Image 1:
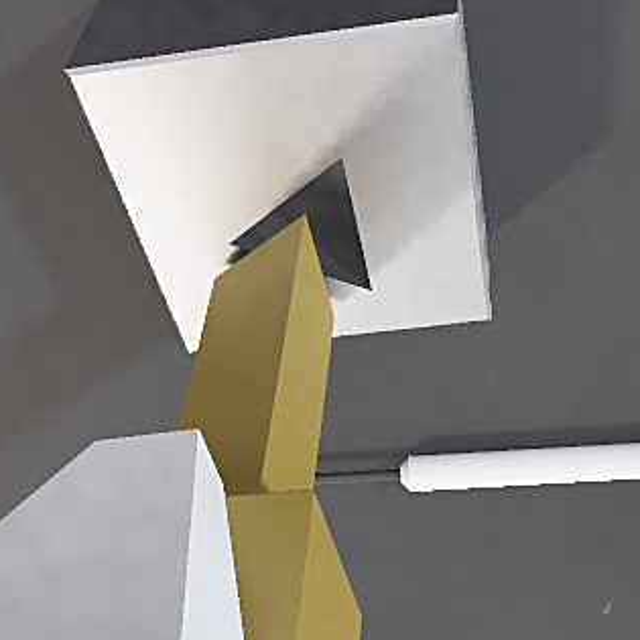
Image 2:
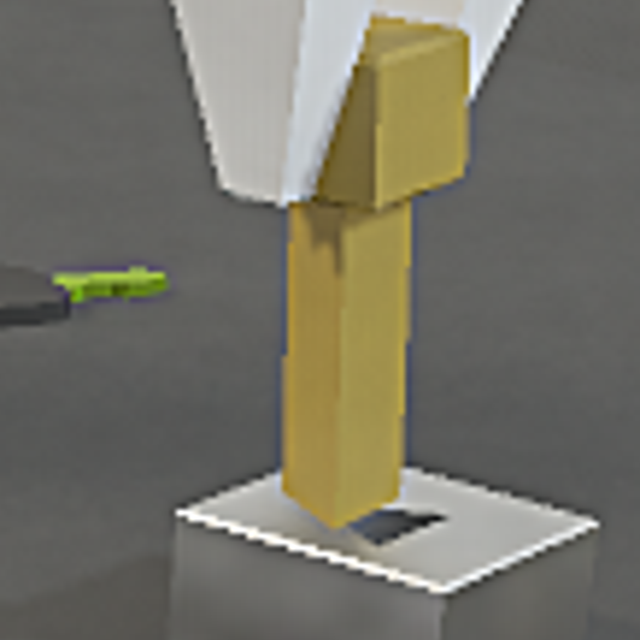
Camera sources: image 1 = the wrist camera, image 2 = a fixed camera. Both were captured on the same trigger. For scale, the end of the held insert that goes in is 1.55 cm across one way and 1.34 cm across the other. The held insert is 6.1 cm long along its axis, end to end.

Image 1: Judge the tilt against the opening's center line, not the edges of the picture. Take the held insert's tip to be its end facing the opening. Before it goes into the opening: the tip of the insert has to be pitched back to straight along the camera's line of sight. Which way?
Away from the lens

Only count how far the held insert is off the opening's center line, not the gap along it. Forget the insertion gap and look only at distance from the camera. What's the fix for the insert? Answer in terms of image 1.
Move it toward the camera.

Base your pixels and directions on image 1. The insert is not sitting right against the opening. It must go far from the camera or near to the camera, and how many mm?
Near to the camera, by 4.9 mm.

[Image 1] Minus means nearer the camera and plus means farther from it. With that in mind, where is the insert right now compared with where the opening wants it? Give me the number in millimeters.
+4.9 mm

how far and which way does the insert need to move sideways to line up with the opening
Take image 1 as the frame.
2.8 mm right

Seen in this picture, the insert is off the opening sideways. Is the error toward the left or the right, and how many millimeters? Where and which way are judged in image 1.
Toward the left, 2.8 mm

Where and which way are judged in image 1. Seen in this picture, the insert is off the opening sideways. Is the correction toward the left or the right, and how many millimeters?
Toward the right, 2.8 mm
